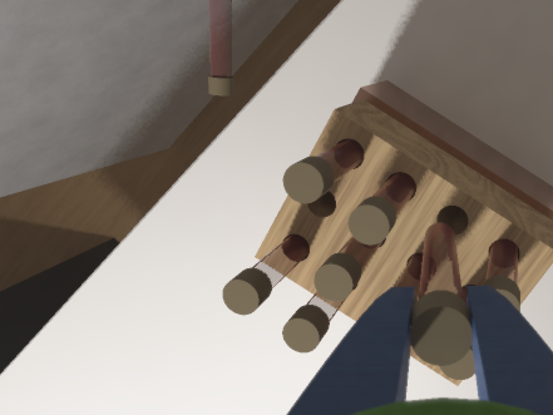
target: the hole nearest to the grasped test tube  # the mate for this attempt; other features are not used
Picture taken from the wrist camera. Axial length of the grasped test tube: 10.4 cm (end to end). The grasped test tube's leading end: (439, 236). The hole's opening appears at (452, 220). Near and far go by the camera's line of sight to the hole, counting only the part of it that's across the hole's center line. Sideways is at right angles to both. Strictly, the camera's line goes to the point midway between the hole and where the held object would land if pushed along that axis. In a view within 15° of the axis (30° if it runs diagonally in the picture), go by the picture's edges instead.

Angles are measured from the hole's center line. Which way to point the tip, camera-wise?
Toward the camera.
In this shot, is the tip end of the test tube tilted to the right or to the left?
It's tilted to the left.
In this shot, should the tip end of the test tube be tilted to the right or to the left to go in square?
It should be tilted to the right.
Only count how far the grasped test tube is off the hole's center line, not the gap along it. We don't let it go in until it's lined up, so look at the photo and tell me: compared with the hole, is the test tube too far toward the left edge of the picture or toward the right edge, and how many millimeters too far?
Toward the left edge, 2.6 mm
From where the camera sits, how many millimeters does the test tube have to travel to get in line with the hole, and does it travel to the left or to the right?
2.6 mm, to the right
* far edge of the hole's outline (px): (446, 234)
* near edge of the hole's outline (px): (458, 206)
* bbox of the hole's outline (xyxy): [436, 205, 468, 235]
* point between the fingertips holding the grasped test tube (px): (440, 292)
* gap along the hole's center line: 22.1 mm
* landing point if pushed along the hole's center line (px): (446, 221)
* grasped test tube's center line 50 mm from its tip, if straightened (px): (419, 283)
